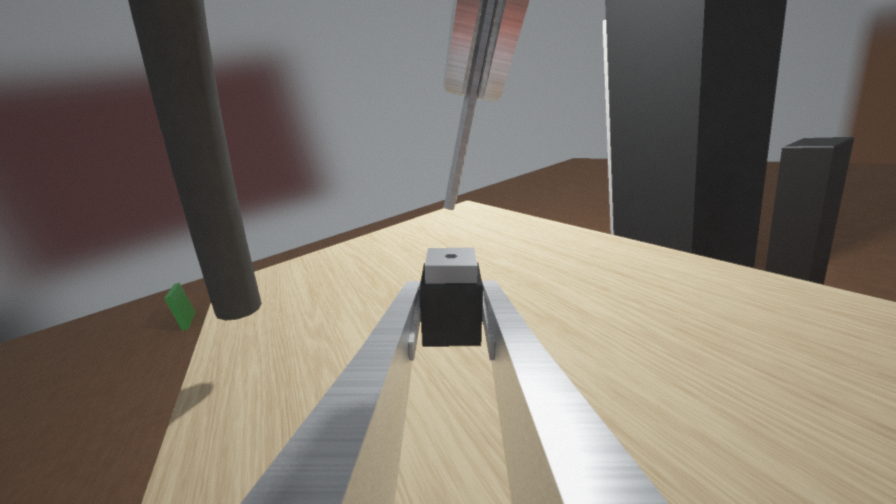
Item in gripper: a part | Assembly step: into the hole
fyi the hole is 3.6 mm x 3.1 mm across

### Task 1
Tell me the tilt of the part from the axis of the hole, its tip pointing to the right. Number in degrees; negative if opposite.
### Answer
-11.2
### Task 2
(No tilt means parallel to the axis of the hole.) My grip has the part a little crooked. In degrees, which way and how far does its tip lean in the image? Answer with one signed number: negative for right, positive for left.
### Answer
11.2°
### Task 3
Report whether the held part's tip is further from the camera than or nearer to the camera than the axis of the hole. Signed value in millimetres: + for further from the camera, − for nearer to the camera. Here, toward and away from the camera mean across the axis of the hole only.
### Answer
6.0
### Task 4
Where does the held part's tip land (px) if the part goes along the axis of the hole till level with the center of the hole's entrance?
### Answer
(449, 248)
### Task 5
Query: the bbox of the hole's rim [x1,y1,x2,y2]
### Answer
[444, 253, 457, 258]
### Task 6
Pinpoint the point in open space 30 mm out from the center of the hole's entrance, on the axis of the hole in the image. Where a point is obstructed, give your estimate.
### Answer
(450, 140)
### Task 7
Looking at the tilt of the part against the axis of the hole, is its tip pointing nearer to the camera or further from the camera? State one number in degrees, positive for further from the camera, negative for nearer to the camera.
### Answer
0.8
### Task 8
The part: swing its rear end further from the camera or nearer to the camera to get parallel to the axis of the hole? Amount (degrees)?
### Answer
0.8° further
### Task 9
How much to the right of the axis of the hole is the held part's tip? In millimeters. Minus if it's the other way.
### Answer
-0.4
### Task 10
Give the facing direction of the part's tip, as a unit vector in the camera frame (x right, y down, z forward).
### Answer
[-0.18, 0.91, 0.37]
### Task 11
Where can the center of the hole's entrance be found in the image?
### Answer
(451, 256)
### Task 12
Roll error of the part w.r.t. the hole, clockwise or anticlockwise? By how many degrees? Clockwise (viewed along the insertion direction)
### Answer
Unclear from this view: somewhere between 9.0° clockwise and 30.0° anticlockwise. I'd look again from closer, or from another side.
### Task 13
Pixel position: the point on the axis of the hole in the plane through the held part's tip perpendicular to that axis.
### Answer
(450, 214)
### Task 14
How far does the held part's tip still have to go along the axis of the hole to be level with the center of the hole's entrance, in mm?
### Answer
11.6 mm
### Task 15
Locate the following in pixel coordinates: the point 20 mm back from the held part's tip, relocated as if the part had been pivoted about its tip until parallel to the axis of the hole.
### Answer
(448, 132)
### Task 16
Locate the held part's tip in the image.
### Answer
(449, 208)
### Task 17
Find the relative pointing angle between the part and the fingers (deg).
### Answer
0.0
